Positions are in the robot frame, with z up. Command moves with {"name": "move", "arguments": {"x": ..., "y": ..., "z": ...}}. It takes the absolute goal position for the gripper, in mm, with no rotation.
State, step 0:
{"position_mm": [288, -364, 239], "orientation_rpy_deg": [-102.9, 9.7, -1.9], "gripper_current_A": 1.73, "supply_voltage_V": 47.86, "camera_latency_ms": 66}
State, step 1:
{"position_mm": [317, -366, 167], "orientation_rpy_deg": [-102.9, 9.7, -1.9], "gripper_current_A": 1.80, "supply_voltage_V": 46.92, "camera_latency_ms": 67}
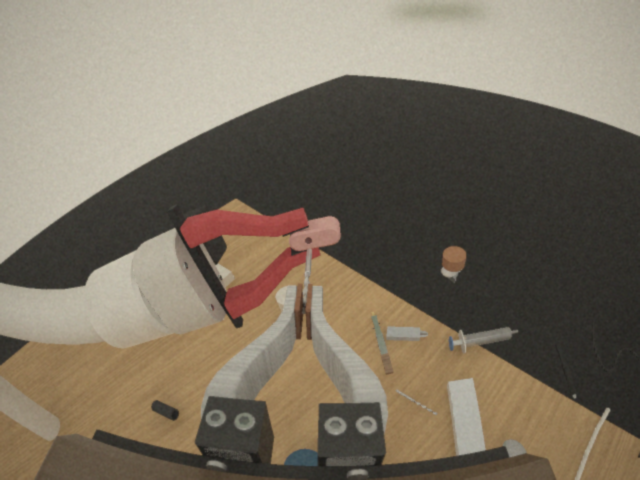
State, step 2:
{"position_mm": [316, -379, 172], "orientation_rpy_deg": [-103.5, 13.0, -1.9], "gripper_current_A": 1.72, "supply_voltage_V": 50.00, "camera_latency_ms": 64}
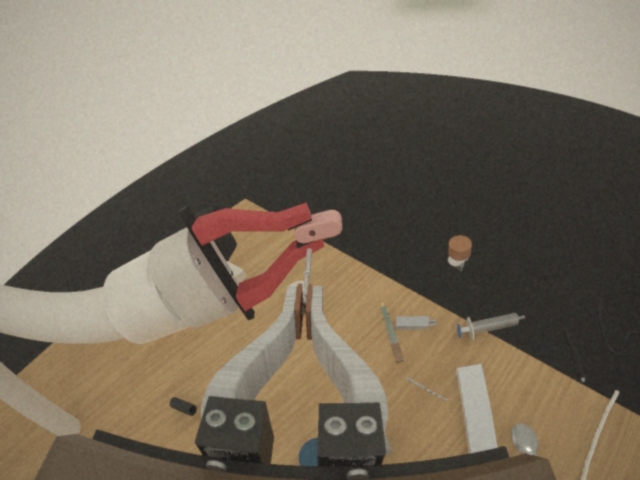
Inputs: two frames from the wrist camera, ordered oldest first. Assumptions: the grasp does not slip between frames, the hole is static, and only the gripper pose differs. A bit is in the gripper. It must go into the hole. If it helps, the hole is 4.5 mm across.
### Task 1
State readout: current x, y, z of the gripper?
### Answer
[316, -379, 172]
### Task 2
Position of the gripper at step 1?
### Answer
[317, -366, 167]
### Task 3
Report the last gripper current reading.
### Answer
1.72 A
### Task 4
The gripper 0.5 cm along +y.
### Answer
{"name": "move", "arguments": {"x": 316, "y": -374, "z": 172}}
